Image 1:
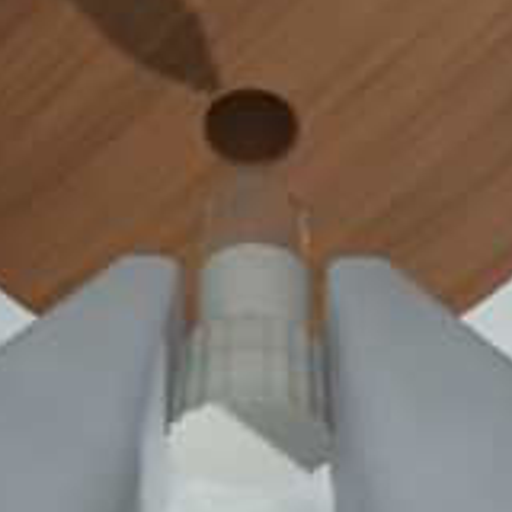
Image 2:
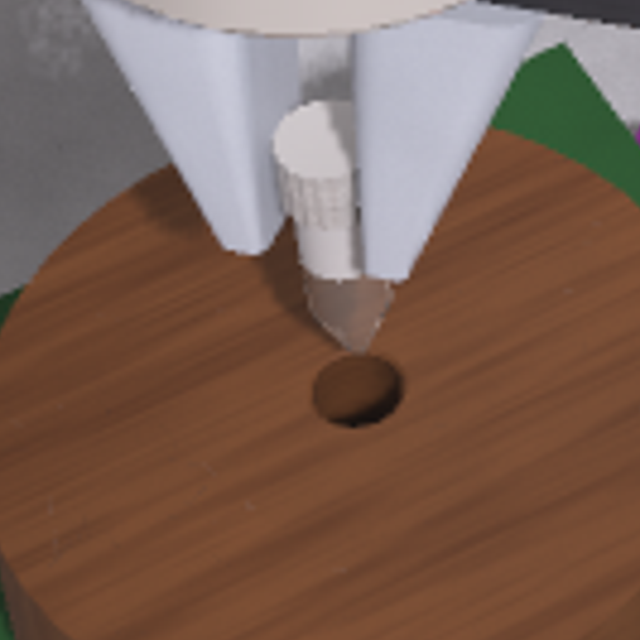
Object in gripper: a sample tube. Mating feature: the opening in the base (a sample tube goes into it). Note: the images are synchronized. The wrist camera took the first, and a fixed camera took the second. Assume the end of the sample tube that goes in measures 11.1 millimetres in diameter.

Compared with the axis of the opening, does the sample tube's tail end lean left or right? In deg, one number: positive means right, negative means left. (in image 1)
-1
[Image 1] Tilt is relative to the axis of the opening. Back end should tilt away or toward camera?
away
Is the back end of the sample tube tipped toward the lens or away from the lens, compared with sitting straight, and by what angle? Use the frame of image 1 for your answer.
Toward the lens, 2°
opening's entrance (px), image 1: (249, 129)
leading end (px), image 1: (256, 171)
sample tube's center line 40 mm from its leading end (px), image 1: (250, 434)
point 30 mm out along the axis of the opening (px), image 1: (250, 292)
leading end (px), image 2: (357, 346)
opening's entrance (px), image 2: (356, 387)
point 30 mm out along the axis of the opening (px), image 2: (336, 248)
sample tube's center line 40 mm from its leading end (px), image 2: (326, 146)
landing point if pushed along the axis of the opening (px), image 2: (363, 388)
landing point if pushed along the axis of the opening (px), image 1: (256, 129)
